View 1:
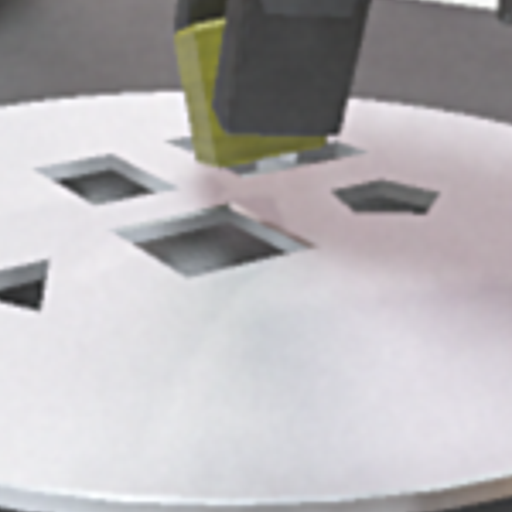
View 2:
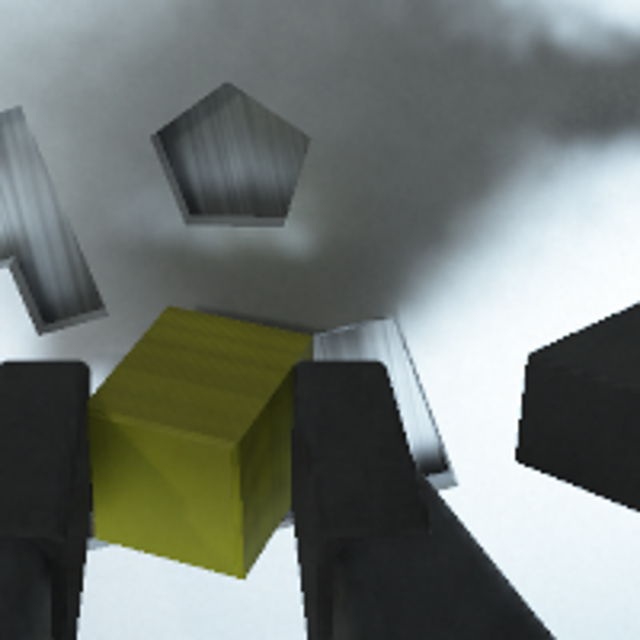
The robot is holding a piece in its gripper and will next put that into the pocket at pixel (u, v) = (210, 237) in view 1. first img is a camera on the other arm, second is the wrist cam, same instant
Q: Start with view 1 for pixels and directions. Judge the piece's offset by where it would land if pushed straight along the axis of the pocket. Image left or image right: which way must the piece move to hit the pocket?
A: Image left
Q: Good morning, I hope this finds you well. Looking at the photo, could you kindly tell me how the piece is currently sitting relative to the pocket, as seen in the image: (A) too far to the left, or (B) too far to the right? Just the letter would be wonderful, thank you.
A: B
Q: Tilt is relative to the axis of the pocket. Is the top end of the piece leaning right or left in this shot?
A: Left.
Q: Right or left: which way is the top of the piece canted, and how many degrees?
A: Left, 11 degrees
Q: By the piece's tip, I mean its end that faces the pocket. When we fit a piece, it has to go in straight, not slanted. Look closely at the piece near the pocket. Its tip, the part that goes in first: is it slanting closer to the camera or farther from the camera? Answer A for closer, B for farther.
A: A
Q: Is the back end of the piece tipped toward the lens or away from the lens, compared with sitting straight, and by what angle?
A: Away from the lens, 13°
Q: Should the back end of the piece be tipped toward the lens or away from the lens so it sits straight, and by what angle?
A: Toward the lens, 13°
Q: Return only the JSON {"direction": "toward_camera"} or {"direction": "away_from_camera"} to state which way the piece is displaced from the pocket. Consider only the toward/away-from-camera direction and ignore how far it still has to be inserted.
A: {"direction": "away_from_camera"}
